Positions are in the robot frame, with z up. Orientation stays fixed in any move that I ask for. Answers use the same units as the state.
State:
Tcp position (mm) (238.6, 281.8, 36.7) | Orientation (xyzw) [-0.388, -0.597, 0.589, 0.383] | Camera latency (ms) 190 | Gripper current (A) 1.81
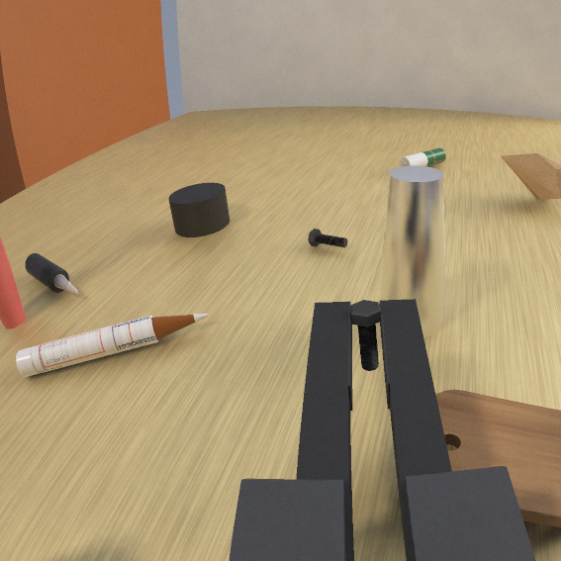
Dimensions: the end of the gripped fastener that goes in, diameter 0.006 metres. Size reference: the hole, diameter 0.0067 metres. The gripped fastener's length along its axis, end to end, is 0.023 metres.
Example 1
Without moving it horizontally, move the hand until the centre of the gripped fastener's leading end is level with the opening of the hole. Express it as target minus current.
(0.0, 0.0, -6.6)
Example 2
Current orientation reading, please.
[-0.388, -0.597, 0.589, 0.383]
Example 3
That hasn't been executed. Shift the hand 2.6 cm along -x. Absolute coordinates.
(212.6, 281.8, 36.7)
